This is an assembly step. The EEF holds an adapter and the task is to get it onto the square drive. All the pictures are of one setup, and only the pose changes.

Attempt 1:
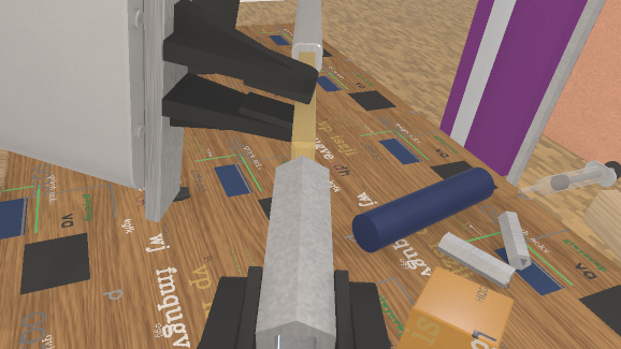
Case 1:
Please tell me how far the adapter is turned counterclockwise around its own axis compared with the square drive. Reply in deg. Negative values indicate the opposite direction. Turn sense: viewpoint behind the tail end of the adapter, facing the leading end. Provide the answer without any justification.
0

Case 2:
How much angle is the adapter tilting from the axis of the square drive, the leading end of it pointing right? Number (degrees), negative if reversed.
0

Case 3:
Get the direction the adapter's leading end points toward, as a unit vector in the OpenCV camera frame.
[0.04, -0.66, 0.75]

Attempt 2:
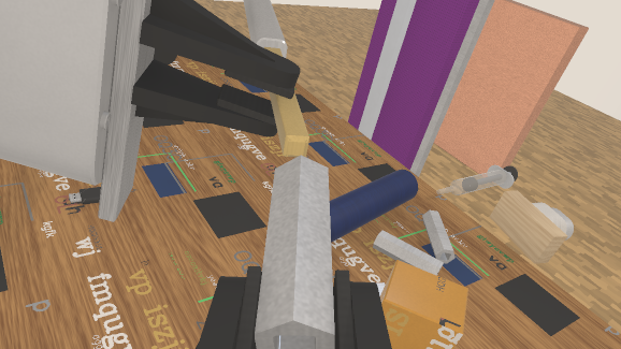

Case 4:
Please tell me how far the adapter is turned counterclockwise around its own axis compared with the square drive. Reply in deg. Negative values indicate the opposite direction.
11

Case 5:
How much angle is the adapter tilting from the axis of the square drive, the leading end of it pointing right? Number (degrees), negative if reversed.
10

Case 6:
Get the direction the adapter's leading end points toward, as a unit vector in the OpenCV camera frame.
[0.04, -0.66, 0.75]

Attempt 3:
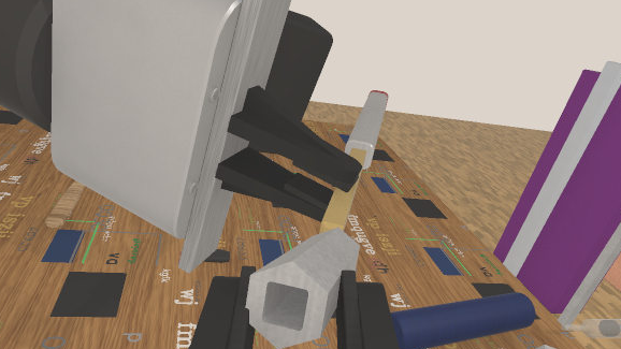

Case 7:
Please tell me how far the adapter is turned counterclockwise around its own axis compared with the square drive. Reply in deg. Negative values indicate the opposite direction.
4

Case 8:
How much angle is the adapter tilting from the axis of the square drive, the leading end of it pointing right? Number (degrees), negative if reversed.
6

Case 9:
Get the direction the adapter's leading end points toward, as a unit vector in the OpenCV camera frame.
[0.25, -0.13, 0.96]

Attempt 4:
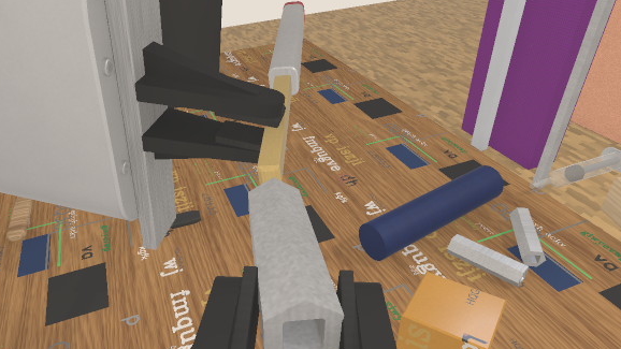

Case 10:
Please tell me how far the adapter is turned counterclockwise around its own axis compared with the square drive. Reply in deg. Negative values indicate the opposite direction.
-6

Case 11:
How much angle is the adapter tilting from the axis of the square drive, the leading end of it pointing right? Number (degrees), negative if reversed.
-9

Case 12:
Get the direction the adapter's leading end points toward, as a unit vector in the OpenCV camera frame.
[-0.14, -0.50, 0.85]

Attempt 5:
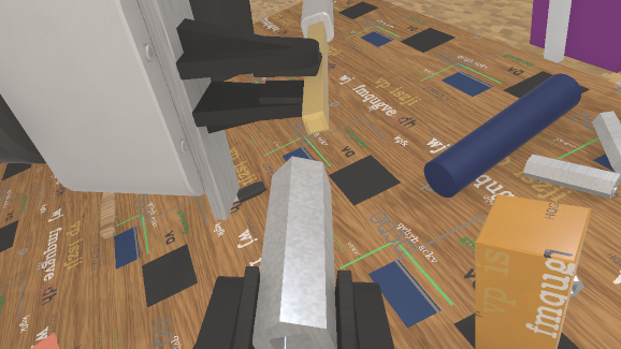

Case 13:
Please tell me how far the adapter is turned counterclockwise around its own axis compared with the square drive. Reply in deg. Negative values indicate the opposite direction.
0

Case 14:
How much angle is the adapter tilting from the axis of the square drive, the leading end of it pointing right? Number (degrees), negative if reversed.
-1

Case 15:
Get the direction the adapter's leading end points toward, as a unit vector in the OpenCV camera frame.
[0.04, -0.66, 0.75]

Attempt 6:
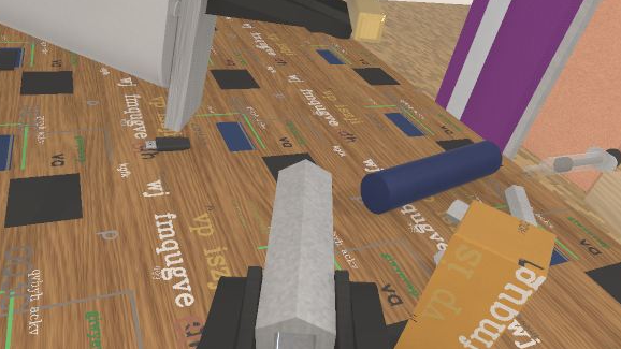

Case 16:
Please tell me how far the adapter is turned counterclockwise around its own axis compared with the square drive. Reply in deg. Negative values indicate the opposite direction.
4

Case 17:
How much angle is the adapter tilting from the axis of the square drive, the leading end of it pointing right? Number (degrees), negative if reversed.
1

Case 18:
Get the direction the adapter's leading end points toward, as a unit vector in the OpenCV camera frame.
[0.05, -0.64, 0.77]

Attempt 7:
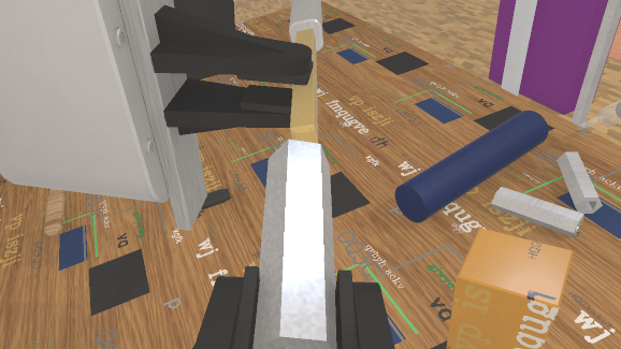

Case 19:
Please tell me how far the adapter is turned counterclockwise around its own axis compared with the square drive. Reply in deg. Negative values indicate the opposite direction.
8

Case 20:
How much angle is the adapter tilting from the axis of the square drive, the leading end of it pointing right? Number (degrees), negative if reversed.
-1

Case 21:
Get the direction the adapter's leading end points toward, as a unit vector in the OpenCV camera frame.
[0.02, -0.78, 0.63]

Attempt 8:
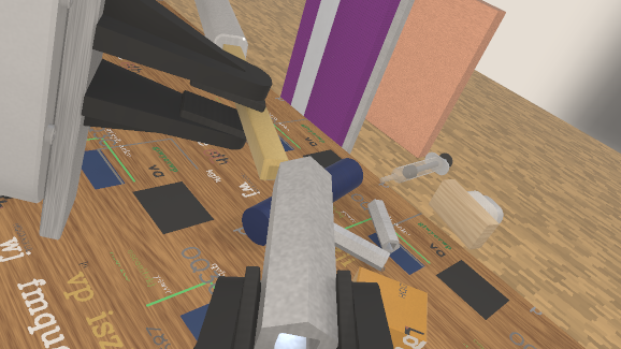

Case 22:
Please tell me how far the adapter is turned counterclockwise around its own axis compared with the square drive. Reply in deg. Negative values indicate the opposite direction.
-1

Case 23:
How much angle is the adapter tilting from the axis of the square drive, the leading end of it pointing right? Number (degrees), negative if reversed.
15

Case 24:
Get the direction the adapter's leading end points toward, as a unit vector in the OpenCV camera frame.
[0.04, -0.66, 0.75]
